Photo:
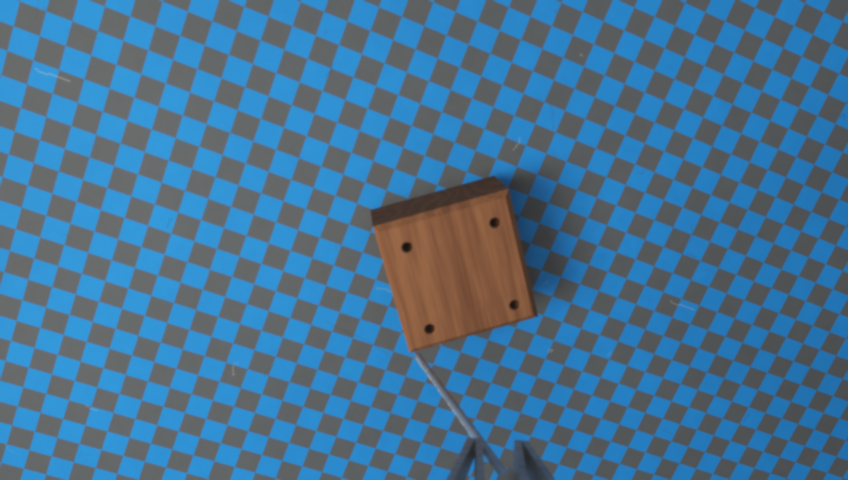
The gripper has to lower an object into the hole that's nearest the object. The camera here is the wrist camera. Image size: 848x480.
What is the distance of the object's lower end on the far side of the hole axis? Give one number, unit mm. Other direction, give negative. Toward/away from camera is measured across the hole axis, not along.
-2.5
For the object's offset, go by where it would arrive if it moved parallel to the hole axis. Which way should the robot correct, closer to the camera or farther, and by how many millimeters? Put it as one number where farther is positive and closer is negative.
+2.5 mm
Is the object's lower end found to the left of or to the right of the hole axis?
left
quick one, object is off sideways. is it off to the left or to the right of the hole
to the left
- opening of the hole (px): (430, 329)
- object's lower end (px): (415, 352)
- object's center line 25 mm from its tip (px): (440, 387)
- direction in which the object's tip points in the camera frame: [-0.29, -0.23, 0.93]
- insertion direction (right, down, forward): [-0.10, -0.26, 0.96]
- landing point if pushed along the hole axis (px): (409, 327)
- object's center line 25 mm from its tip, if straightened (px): (423, 390)
